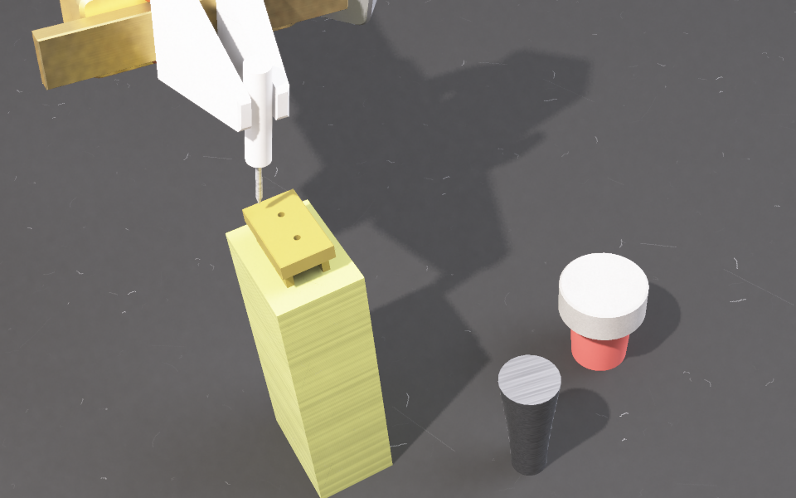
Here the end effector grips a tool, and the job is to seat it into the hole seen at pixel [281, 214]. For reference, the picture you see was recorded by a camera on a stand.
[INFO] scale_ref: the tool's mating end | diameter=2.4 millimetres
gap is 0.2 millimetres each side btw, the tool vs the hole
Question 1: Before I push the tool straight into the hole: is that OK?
No. Tilt the tool's rear end 9° left and 6° to the far side, pivoting on its leading end. Shift the tool 7 mm right and 4 mm to the near side. Then guide it straight in.
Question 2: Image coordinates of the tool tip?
x=259, y=203
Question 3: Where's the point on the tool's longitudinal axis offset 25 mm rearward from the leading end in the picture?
x=258, y=154
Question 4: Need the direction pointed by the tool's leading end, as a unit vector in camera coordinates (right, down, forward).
[-0.09, 0.65, 0.75]
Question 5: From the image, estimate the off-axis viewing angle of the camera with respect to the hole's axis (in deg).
48
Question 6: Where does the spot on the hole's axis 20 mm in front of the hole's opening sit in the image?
x=272, y=174
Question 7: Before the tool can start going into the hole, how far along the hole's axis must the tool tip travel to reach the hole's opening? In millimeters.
4 mm
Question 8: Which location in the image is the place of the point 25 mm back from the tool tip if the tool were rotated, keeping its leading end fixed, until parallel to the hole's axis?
x=246, y=151
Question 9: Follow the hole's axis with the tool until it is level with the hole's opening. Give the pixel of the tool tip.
x=261, y=212
